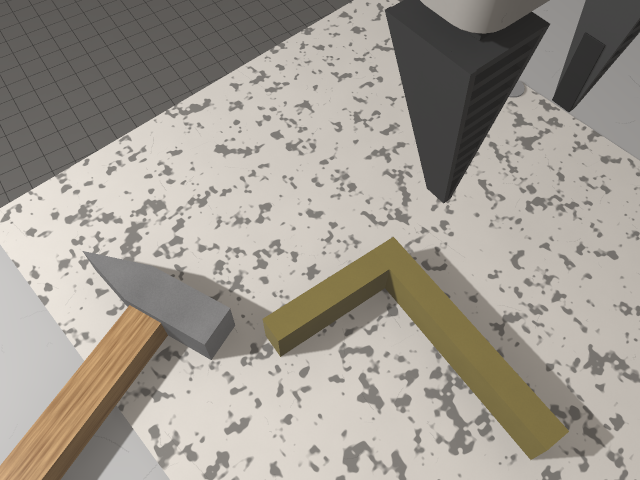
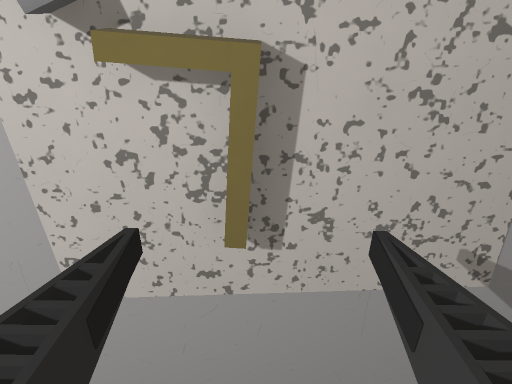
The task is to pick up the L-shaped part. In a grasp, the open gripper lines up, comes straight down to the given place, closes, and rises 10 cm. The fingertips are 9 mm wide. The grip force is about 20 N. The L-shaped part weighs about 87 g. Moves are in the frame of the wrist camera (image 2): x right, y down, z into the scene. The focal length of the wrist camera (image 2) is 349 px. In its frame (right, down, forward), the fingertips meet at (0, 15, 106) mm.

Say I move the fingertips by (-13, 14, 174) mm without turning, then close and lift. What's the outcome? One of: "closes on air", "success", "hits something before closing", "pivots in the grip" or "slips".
success

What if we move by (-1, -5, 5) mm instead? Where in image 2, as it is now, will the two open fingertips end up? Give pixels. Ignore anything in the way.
(142, 222) and (360, 224)

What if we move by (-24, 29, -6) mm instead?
(50, 346) and (295, 349)

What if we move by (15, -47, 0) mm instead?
(189, 85) and (419, 87)

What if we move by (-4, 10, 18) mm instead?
(147, 262) and (343, 265)
